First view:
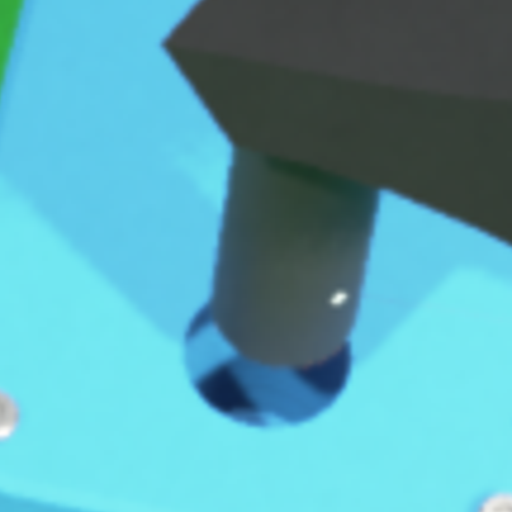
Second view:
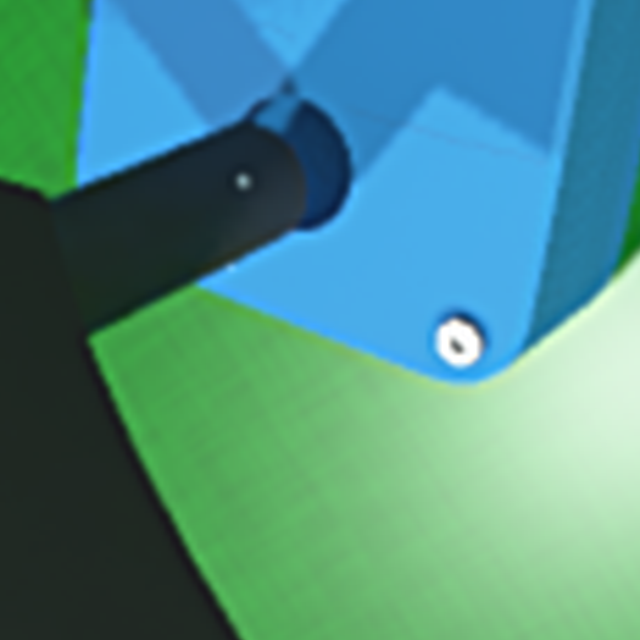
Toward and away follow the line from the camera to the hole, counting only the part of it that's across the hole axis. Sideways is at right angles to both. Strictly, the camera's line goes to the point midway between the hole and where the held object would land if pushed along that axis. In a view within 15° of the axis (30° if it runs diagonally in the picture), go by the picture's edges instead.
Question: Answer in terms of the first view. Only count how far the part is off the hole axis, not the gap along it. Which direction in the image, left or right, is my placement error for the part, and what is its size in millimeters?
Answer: Right, 0.6 mm
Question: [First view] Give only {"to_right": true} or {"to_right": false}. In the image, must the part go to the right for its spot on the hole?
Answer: {"to_right": false}
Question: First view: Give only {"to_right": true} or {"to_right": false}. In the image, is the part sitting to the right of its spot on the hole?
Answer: {"to_right": true}
